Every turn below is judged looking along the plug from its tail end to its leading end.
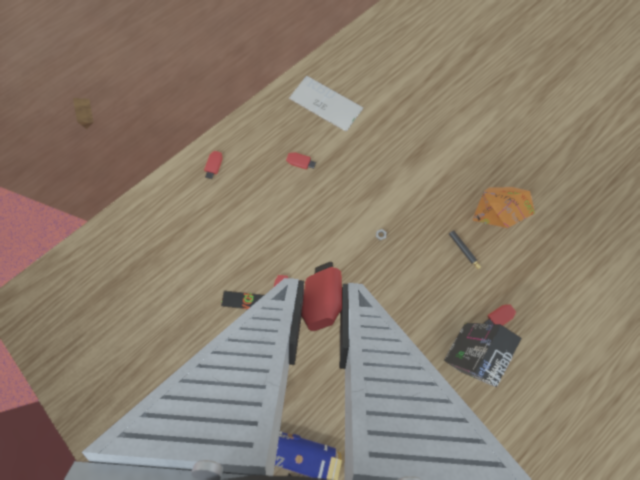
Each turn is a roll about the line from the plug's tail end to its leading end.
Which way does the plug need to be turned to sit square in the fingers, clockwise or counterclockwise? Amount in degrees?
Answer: Clockwise, 31 deg
